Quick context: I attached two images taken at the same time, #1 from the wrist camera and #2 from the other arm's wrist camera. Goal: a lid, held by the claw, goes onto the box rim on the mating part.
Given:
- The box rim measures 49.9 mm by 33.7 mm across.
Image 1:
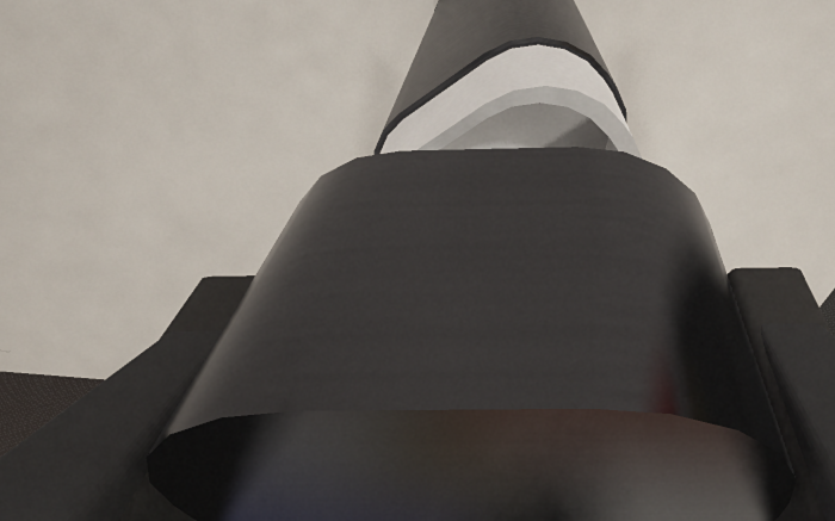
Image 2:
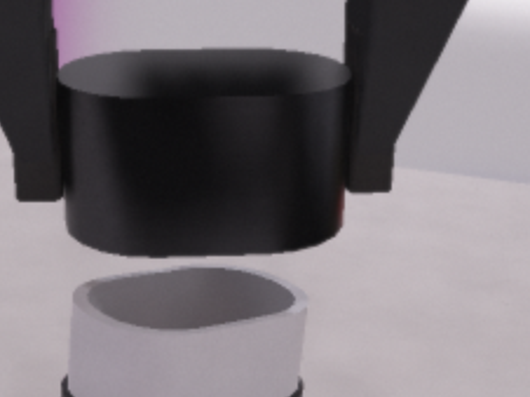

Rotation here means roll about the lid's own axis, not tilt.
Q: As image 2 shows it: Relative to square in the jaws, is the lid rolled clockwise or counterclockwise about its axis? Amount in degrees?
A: 0 degrees
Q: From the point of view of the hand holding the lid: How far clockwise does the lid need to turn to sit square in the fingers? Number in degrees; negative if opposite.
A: 0
